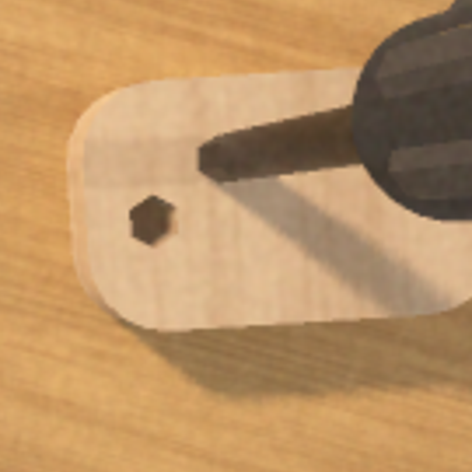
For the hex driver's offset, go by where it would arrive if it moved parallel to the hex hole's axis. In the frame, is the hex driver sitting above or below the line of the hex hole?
Above
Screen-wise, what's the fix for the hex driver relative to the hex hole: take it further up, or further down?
Take it further down on the screen.
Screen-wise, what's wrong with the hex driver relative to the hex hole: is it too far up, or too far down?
It's too far up on the screen.
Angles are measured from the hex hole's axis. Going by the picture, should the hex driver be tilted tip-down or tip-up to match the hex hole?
tip-up
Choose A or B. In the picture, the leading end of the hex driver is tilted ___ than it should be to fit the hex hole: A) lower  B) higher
A
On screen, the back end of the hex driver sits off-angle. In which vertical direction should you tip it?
Down
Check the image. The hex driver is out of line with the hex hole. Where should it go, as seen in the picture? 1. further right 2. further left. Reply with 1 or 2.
2
